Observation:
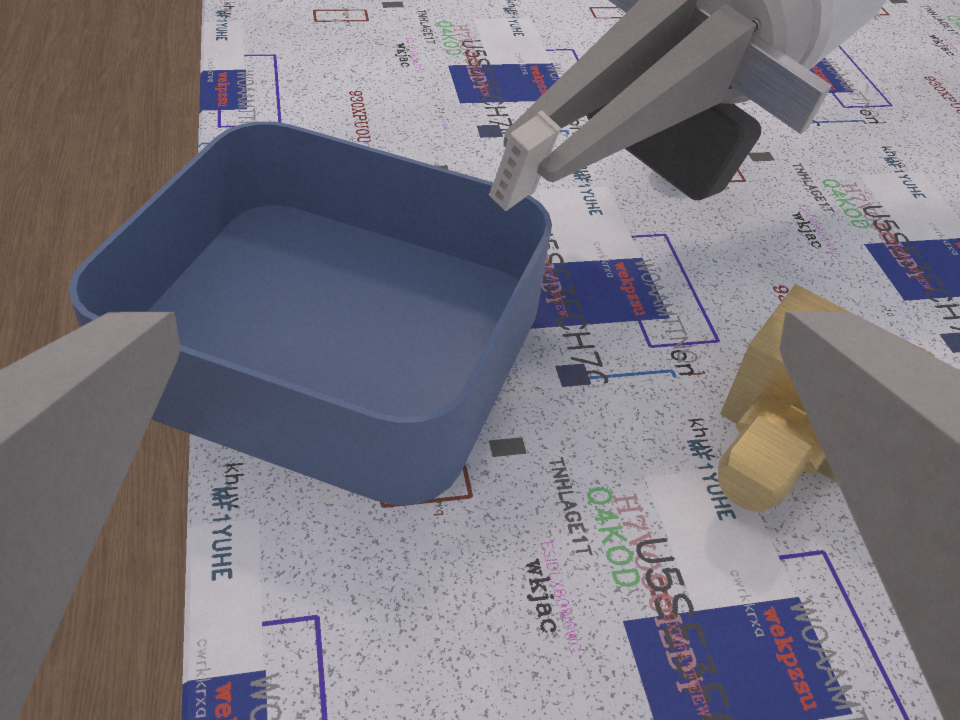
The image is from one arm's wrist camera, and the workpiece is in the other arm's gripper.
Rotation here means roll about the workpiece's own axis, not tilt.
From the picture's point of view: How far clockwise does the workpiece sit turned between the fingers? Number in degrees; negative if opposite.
7.0
